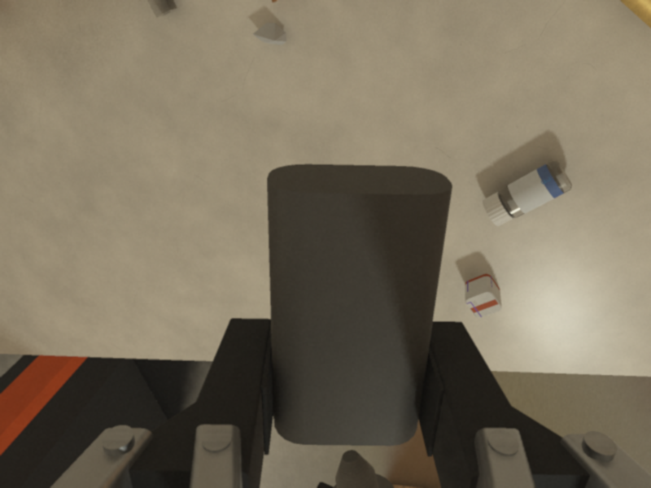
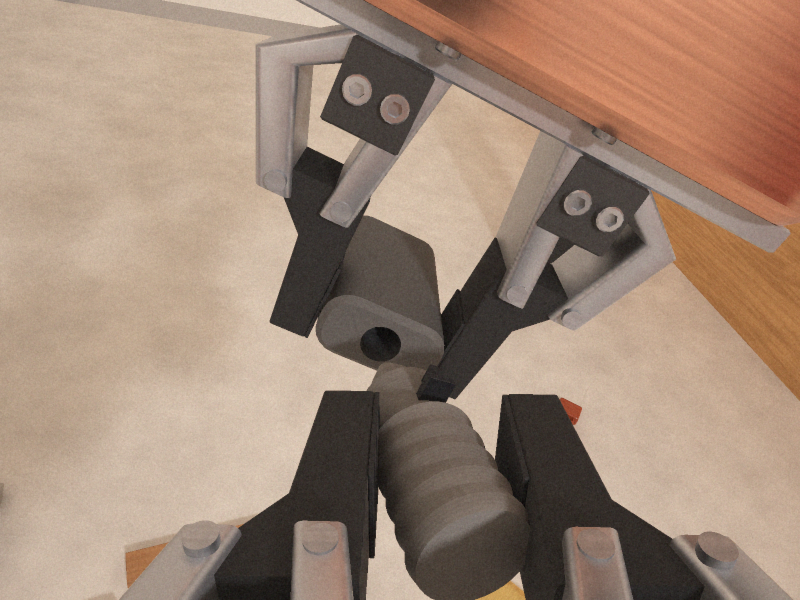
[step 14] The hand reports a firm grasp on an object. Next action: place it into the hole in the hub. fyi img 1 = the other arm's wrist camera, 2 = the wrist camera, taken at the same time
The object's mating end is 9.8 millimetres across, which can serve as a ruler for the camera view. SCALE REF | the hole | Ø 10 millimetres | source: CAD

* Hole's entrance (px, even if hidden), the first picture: (345, 419)
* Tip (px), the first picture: (350, 455)
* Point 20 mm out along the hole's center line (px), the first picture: (342, 480)
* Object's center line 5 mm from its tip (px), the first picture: (354, 472)
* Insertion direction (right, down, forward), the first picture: [0.02, -0.91, -0.42]
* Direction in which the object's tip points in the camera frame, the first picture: [-0.22, -0.94, -0.27]
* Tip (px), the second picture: (386, 369)
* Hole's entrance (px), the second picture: (380, 344)
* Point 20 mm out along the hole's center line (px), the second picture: (376, 395)
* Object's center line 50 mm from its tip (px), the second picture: (469, 544)
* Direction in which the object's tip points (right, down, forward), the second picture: [-0.26, -0.43, 0.87]
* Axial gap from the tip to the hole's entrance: 10.7 mm
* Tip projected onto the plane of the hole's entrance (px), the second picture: (387, 344)
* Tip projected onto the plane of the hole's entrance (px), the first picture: (352, 422)
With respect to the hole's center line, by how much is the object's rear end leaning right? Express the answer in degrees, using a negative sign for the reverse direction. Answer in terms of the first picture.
+14.6
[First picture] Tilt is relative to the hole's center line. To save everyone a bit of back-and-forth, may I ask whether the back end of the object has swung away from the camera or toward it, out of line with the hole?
Toward
